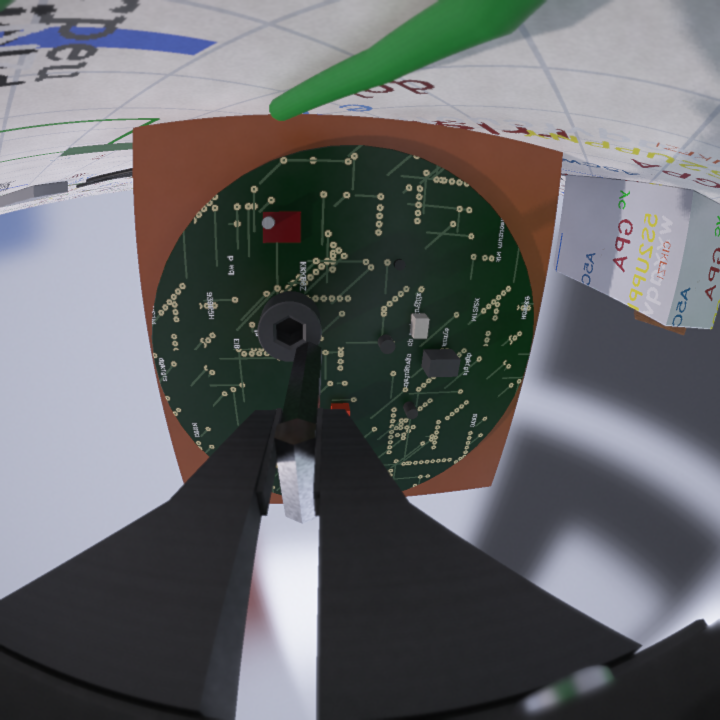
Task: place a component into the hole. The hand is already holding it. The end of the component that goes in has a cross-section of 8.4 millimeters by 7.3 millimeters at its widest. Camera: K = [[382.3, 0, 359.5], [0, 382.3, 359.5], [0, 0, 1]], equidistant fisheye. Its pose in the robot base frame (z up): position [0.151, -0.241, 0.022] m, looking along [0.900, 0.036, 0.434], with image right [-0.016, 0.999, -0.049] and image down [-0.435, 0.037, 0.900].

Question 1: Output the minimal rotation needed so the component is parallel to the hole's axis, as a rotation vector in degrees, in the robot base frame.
[0, 2, -4]
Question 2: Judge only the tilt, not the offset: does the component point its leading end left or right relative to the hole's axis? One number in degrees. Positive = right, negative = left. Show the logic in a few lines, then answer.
Leading end at (309, 353)
30 mm back along its center line: (302, 406)
If it were straight, that would be at (312, 411)
The difference has a component of 10.0 px left
At about 4.52 px/mm, that's 10.0 / 4.52 = 2.2 mm
Its tail end leans asin(2.2 / 30) = 4° that way, so its leading end points right
So: 4
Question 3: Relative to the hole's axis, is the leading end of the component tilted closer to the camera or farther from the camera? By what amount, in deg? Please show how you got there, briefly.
Leading end at (309, 353)
30 mm back along its center line: (302, 406)
If it were straight, that would be at (312, 411)
The difference has a component of 4.2 px closer to the camera
At about 3.78 px/mm, that's 4.2 / 3.78 = 1.1 mm
Its tail end leans asin(1.1 / 30) = 2° that way, so its leading end points farther from the camera
So: 2 degrees farther
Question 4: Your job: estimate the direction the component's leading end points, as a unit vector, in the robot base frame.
[1.00, -0.05, 0.04]
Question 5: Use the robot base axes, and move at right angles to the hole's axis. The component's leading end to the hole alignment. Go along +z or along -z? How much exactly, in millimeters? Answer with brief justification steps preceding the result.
Move right ≈ -5.9 mm, along [0.12, 0.99, 0.03]
Move farther from the camera ≈ -5.5 mm, along [0.00, -0.03, 1.00]
z: -5.9 × 0.03 + -5.5 × 1.0 = -5.7 mm
So: 5.7 mm -z
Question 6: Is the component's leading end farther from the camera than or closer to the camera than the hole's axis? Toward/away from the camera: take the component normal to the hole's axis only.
farther
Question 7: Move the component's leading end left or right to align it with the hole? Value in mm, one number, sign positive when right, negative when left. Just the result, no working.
-5.9
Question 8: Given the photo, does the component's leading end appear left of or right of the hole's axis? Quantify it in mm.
5.9 mm right
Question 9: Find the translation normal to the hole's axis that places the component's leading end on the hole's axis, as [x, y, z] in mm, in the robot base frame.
[-0.7, -5.7, -5.7]
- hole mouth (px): (289, 333)
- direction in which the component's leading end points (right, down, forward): [-0.07, -0.40, 0.91]
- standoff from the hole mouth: 2.3 mm
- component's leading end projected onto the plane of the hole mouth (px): (309, 350)
